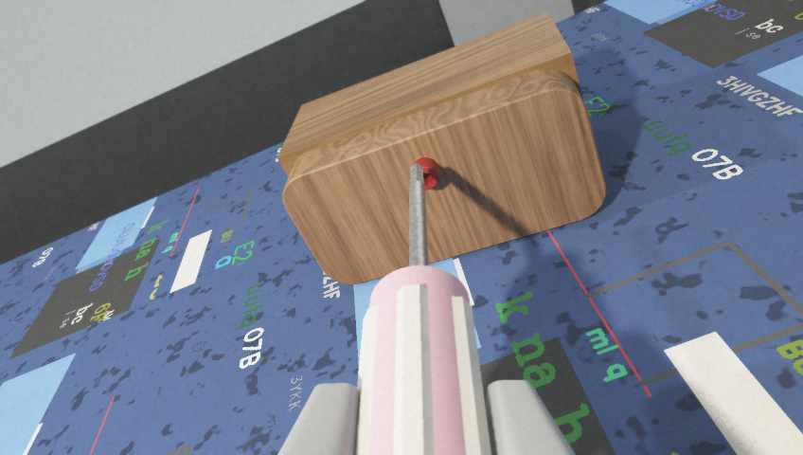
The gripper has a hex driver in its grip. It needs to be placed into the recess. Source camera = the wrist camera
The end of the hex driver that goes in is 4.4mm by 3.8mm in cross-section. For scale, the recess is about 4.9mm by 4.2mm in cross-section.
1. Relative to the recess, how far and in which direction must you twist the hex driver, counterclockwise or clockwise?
Twist it 20° counterclockwise.

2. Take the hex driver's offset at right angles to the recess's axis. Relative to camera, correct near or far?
Far

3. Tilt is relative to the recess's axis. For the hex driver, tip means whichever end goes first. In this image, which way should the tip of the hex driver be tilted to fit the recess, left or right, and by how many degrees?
Right, 2 degrees

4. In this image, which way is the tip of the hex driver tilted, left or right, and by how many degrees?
Left, 2 degrees

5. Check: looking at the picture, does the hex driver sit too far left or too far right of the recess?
Too far left
